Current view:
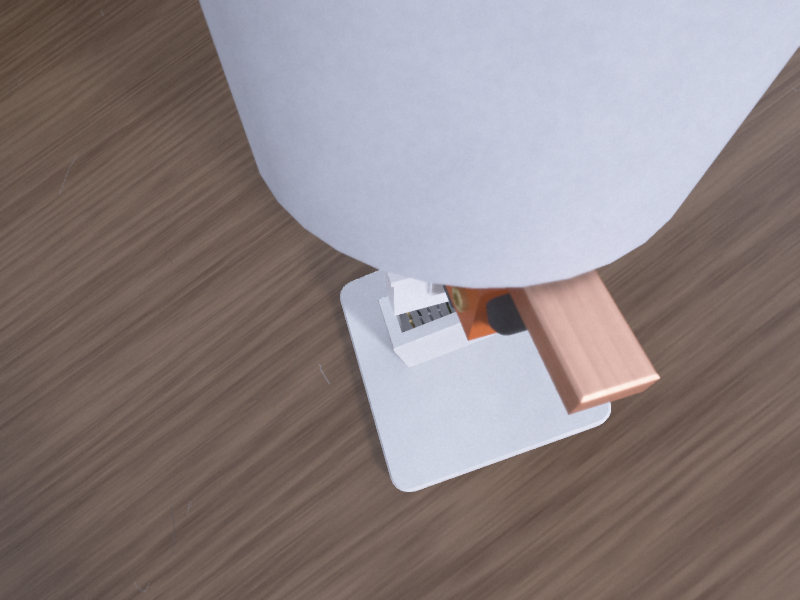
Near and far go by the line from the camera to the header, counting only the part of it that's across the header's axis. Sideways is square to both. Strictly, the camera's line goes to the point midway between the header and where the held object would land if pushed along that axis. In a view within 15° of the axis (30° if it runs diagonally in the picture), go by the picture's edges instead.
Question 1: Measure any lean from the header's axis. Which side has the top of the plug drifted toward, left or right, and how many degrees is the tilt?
Right, 15°

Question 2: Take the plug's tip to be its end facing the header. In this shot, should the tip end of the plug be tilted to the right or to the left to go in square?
It should be tilted to the right.

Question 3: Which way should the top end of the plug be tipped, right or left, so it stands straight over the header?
It should be tipped left.
